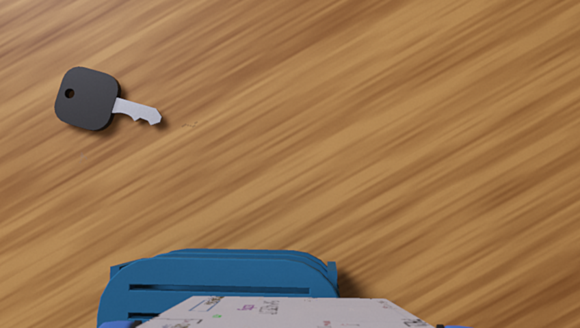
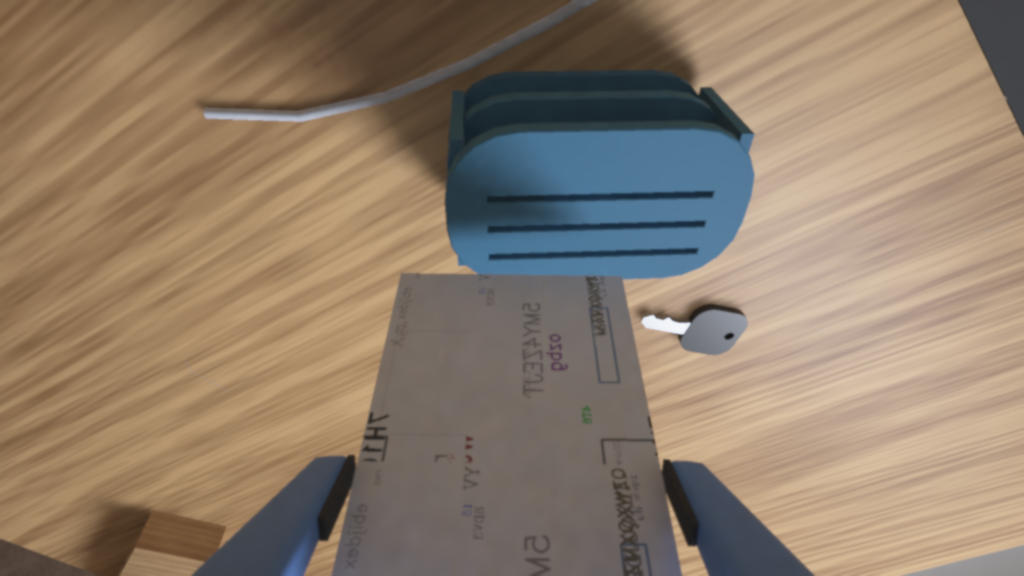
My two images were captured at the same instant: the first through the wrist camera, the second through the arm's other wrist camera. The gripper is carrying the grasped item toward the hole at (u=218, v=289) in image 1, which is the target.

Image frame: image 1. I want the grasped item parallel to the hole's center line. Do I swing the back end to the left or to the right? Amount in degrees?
Left, 4°

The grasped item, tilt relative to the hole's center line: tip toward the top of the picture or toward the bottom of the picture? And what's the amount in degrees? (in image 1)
Down, 4°

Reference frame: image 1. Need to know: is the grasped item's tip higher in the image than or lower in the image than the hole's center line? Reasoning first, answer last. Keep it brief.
Tip at x=289, y=299, hole at x=218, y=289
Gap along the axis ≈ 8.9 mm
Pushed straight in, it lands at x=291, y=294
Its miss has a component of 3.7 px toward the bottom of the picture
Scale that way ≈ 3.39 px/mm
Offset = 3.7 / 3.39 = 1.1 mm
Final answer: Lower

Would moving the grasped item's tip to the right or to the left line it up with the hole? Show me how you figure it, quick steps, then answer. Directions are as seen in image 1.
Tip at x=289, y=299, hole at x=218, y=289
Gap along the axis ≈ 8.9 mm
Pushed straight in, it lands at x=291, y=294
Its miss has a component of 73.0 px to the right
Scale that way ≈ 3.32 px/mm
Offset = 73.0 / 3.32 = 22.0 mm
Final answer: Left
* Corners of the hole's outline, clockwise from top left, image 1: x=131, y=284, x=307, y=288, x=307, y=294, x=131, y=290
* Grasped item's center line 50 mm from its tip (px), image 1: x=289, y=326
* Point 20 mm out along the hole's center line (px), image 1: x=202, y=300
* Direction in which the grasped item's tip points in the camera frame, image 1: [0.00, 0.15, 0.99]
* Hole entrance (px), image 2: x=593, y=254
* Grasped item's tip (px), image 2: x=511, y=275
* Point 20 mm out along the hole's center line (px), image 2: x=608, y=304
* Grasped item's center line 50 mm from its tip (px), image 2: x=508, y=461
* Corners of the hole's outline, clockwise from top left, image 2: x=490, y=254, x=695, y=248, x=694, y=253, x=491, y=259
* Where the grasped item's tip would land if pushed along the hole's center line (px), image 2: x=509, y=253

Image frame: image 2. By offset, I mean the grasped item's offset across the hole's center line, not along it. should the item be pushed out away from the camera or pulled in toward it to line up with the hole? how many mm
pushed out away from the camera, 5.4 mm
